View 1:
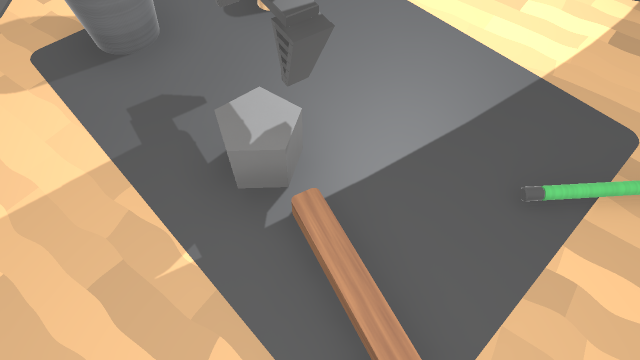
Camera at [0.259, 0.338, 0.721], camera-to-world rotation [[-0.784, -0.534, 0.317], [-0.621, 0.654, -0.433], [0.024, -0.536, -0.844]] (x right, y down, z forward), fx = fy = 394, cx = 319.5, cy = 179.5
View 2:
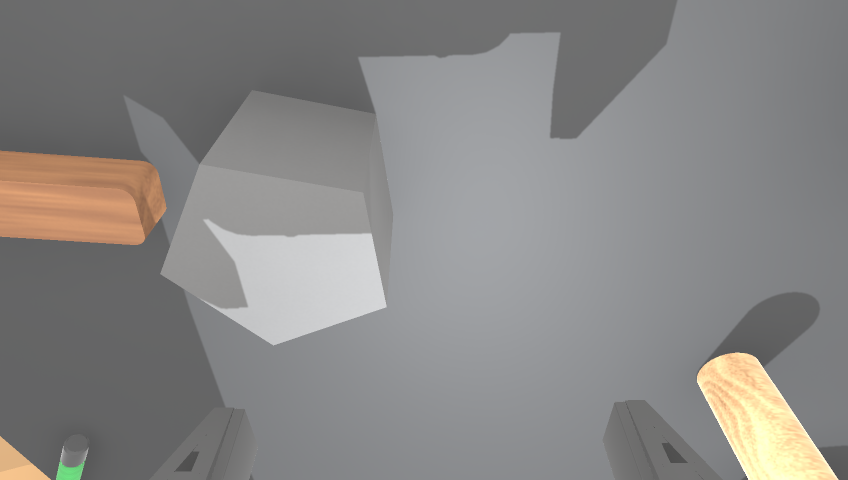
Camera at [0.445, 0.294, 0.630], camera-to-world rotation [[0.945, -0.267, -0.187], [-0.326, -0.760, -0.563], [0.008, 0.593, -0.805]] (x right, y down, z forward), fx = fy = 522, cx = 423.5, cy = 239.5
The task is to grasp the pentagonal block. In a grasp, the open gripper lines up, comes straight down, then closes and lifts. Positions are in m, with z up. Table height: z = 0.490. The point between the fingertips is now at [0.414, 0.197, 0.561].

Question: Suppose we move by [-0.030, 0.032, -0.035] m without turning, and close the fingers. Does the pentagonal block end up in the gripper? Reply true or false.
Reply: true

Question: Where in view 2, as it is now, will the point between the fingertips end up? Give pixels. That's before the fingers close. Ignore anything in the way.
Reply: [274, 254]
